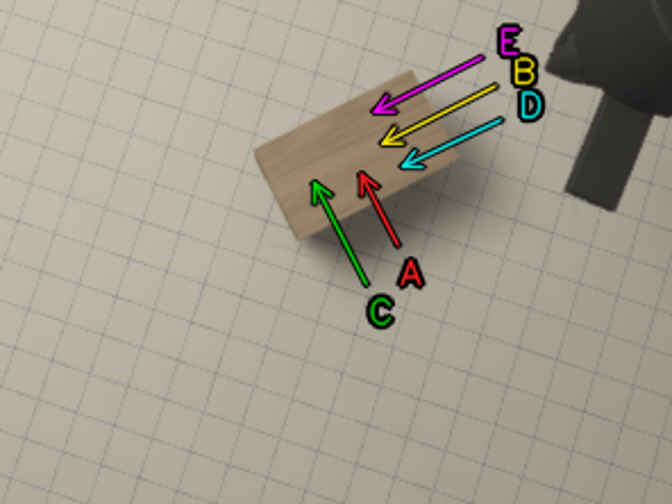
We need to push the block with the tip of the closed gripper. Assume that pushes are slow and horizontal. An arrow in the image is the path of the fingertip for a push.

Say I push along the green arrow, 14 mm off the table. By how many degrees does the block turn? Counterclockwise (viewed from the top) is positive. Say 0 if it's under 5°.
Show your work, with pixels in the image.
The push goes from [366, 284] to [314, 183].
In the image, it goes mostly up.
The center of mass is at [350, 159].
The push's line passes left of the center of mass.
Pushing up, left of the center of mass, turns it clockwise.
Answer: -37
